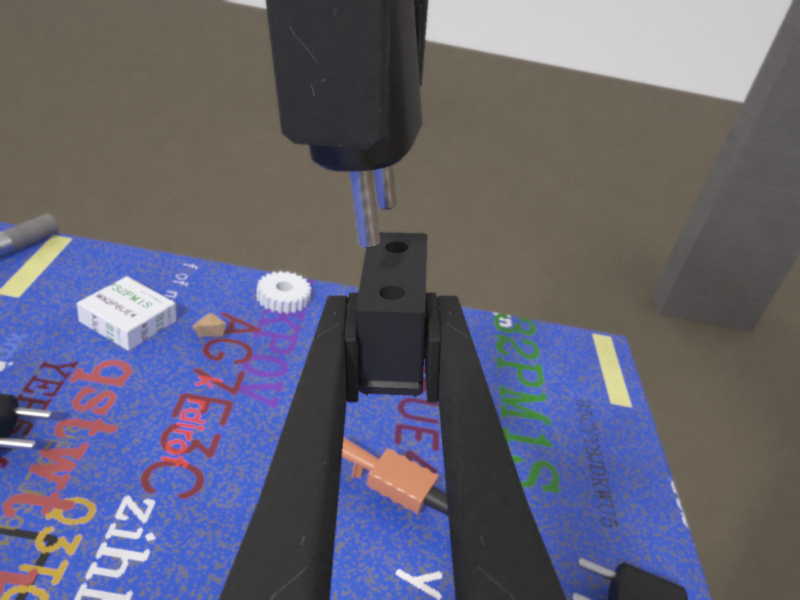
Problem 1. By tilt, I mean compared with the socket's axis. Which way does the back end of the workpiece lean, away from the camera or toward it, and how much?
Away from the camera, 4 degrees.
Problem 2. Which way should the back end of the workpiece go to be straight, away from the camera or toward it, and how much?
Toward the camera, 4 degrees.
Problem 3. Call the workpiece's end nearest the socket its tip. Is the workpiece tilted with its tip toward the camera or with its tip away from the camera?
It's tilted 4° with its tip toward the camera.
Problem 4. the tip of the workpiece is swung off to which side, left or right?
right
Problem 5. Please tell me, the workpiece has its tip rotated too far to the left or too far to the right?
Too far to the right.
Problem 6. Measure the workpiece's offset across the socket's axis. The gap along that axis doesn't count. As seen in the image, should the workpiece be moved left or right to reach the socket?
Right
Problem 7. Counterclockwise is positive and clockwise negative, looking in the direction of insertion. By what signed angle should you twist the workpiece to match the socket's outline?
+7°
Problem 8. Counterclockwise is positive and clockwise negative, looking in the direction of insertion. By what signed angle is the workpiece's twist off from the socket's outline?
-7°
